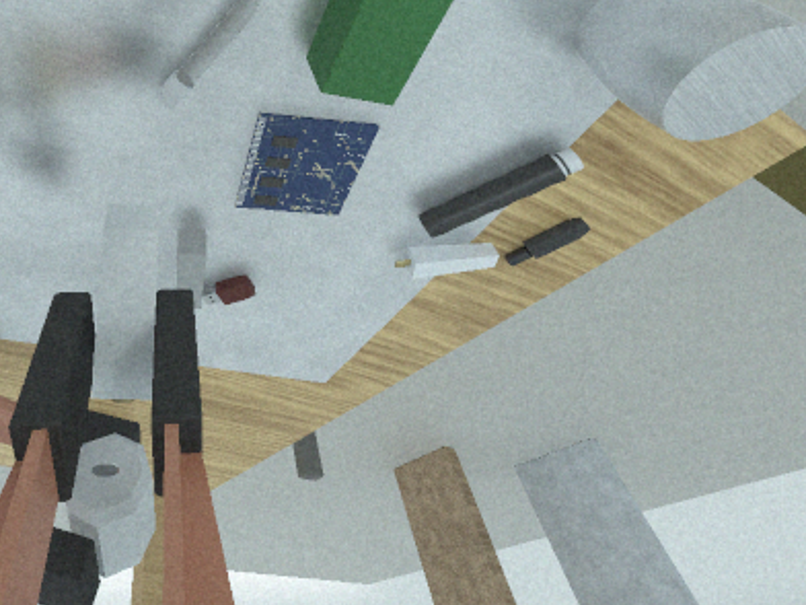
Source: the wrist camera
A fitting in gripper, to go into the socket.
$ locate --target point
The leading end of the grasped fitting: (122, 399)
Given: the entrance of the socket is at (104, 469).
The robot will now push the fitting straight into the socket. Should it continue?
Not yet. Tilt the fitting's back end 6° to the left, pivoting on its leading end. Twist it 5° clockwise, as seen from its back end. Move the fitting 7 mm to the left and 6 mm nearer to the camera. Then slide it straight in.
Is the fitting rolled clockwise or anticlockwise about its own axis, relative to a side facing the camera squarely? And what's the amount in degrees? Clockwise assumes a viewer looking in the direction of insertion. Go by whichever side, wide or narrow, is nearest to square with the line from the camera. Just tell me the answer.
2° clockwise
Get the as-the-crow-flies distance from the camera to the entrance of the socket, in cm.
15.9 cm
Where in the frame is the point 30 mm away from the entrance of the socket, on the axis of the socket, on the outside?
(95, 395)
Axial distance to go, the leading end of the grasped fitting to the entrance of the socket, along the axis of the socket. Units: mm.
19 mm
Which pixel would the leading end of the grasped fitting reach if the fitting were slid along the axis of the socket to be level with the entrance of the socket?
(127, 442)
